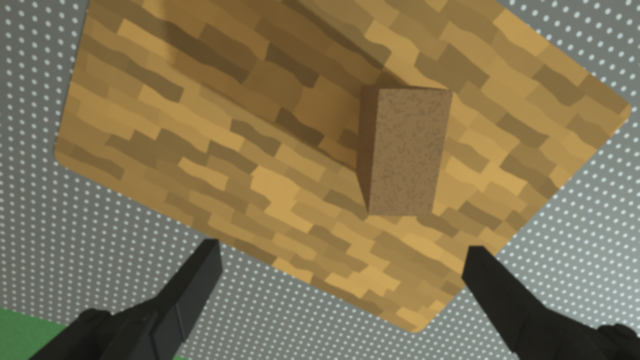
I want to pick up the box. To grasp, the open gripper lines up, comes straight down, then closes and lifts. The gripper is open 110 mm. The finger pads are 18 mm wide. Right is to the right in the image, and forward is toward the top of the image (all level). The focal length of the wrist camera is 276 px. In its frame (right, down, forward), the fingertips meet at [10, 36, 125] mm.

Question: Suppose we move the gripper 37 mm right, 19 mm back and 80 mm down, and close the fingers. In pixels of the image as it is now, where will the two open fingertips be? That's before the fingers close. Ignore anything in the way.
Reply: [311, 211] and [459, 215]

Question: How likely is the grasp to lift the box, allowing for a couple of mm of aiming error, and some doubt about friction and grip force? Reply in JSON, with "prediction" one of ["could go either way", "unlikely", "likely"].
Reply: {"prediction": "unlikely"}

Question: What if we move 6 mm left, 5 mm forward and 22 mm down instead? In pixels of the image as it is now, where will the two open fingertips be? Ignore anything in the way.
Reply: [223, 222] and [434, 227]

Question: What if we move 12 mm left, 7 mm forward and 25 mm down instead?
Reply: [213, 214] and [420, 219]

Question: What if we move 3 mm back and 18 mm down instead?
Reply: [233, 238] and [447, 244]
